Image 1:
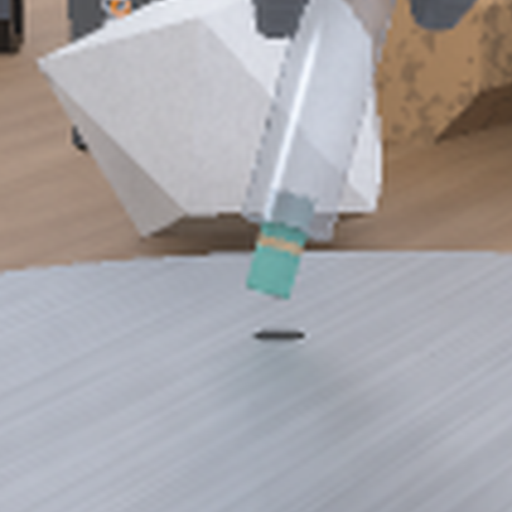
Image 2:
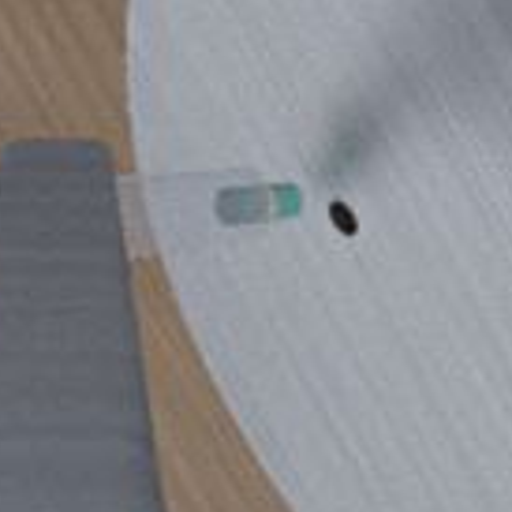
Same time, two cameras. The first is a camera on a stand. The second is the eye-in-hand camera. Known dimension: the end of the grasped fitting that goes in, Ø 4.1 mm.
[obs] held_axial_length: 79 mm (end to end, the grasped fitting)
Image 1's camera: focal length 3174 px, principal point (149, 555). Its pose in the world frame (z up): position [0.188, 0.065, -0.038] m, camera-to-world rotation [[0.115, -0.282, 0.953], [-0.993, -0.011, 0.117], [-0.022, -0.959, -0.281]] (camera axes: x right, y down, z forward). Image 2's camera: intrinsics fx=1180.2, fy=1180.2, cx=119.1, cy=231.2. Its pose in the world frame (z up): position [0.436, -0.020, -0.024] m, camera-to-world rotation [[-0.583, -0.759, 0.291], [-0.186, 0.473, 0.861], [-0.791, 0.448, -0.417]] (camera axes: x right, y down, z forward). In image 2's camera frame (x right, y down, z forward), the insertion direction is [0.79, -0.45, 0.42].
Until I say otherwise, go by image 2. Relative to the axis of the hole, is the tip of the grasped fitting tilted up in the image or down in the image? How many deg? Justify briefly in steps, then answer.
Tip at (291, 200)
10 mm back along its center line: (219, 207)
If it were straight, that would be at (223, 241)
The difference has a component of 30.3 px up in the image
At about 9.39 px/mm, that's 30.3 / 9.39 = 3.2 mm
Its tail end leans asin(3.2 / 10) = 19° that way, so its tip points down in the image
So: 19° down

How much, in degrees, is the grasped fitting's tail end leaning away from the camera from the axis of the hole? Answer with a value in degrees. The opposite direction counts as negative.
-11

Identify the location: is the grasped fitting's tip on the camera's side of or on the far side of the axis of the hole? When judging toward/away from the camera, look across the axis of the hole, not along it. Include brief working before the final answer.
Image 2: tip at (291, 200), hole at (343, 218)
Image 1: tip at (267, 293), hole at (278, 335)
Let g be the gap along the axis, d the offset away from image 2's camera, and s the offset downward in image 2
s ≈ -4.6 mm
In image 2 it looks 3.7 mm out along the axis: 0.83 g + 0.56 d + 0.01 s = 3.7
In image 1 it looks -1.0 mm across the axis (right is positive): -0.95 d - 0.32 s = -1.0
Solving: g = 2.8 mm, d = 2.6 mm
So: far side

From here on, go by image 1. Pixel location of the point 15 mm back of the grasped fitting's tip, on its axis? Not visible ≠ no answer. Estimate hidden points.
(311, 131)

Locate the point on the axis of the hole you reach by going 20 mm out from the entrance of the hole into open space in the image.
(276, 108)

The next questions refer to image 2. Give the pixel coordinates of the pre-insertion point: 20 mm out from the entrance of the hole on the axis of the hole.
(203, 304)

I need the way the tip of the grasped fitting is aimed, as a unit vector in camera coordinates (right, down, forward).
[0.84, -0.09, 0.53]

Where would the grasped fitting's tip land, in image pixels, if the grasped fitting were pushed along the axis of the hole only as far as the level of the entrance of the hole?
(309, 189)

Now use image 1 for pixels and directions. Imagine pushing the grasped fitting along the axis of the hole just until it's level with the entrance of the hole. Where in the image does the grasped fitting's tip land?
(267, 323)
